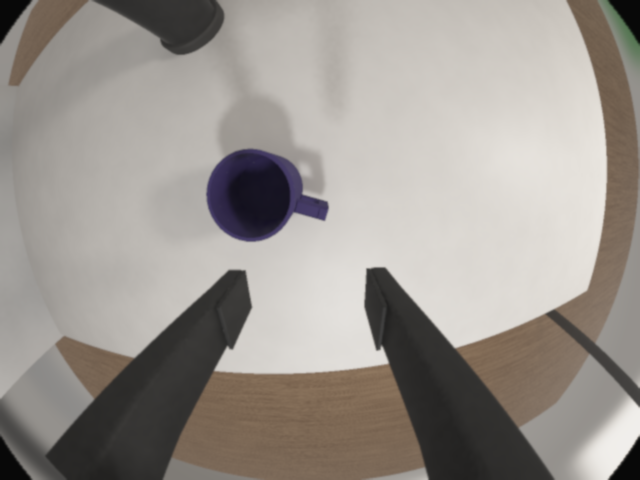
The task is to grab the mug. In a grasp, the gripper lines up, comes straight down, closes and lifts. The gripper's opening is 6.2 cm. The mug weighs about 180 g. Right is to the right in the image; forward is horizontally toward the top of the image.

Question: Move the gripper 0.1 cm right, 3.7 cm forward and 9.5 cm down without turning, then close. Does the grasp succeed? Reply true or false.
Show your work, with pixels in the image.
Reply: Open fingertips: (279, 198) and (349, 196)
Their height above the table: 5.2 cm
Way in: clear.
The fingers overlap it by 2.3 cm from their tips.
Width at the pads: 3.4 cm
Once gripped, the pads press on it about 10° from head-on.
Weight: about 180 g
Center of mass: (267, 192), 3.6 cm horizontally from the middle of where it's gripped
The pads can hold that.
Answer: true

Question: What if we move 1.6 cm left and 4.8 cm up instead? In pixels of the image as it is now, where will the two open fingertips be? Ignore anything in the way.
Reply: (181, 342) and (339, 353)

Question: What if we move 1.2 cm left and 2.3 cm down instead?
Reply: (241, 271) and (338, 270)
